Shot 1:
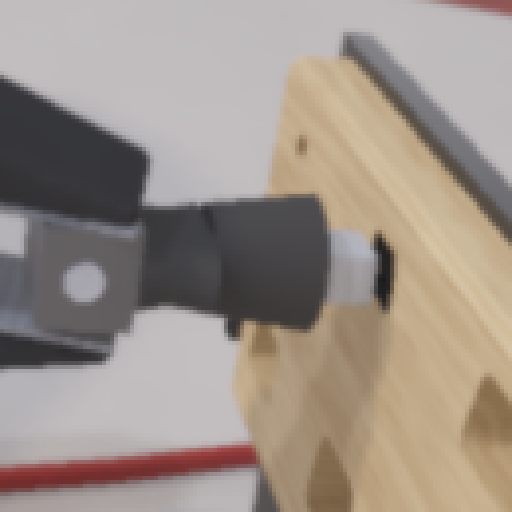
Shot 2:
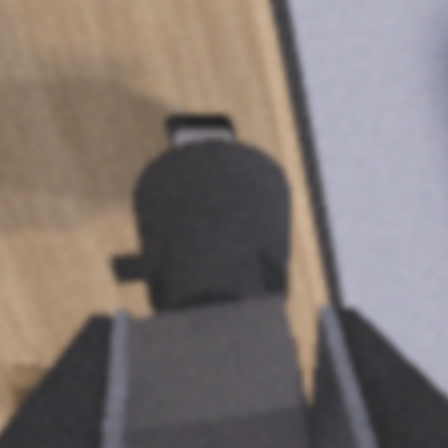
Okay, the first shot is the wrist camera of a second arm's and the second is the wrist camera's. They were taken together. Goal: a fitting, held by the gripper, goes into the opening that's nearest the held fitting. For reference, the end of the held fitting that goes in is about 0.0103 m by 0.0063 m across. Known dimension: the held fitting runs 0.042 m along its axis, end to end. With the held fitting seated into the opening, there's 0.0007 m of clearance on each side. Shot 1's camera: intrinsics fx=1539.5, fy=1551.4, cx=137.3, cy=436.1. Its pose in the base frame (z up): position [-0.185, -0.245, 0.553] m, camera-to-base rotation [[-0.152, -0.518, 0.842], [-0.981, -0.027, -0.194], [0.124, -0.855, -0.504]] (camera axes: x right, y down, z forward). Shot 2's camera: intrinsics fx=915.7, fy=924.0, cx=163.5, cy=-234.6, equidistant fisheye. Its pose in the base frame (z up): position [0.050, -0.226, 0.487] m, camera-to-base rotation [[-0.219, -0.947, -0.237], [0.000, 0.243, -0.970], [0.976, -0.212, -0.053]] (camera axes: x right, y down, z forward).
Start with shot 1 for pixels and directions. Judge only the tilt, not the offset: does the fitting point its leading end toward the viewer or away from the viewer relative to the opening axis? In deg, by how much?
0 deg
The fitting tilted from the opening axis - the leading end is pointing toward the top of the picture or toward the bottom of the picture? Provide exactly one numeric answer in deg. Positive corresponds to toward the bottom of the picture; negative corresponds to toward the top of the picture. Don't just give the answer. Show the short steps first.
Leading end at (364, 266)
30 mm back along its center line: (129, 254)
If it were straight, that would be at (129, 254)
The difference has a component of 0.1 px toward the bottom of the picture
At about 8.33 px/mm, that's 0.1 / 8.33 = 0.0 mm
Its rear end leans asin(0.0 / 30) = 0° that way
Answer: 0
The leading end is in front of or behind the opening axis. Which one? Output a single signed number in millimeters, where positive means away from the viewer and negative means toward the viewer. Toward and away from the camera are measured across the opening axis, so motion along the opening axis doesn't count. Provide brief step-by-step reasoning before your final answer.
Shot 1: leading end at (364, 266), opening at (381, 269)
Shot 2: leading end at (209, 160), opening at (205, 148)
Let g be the gap along the axis, d the offset away from shot 1's camera, and s the offset downward in shot 1
s ≈ -0.3 mm
In shot 1 it looks 2.1 mm out along the axis: 0.94 g + 0.34 d = 2.1
In shot 2 it looks 1.4 mm out along the axis: 0.61 g - 0.66 d + 0.43 s = 1.4
Solving: g = 2.3 mm, d = -0.2 mm
Answer: -0.2
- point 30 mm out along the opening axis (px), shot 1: (148, 257)
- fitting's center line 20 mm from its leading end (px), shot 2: (218, 287)
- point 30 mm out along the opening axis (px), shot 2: (217, 346)
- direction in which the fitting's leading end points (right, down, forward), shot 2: [0.00, -0.24, 0.97]
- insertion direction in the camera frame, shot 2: [0.00, -0.24, 0.97]
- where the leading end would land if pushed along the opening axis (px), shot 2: (208, 148)
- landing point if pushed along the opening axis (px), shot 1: (381, 267)
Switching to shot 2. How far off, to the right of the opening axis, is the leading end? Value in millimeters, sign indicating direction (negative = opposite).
0.4
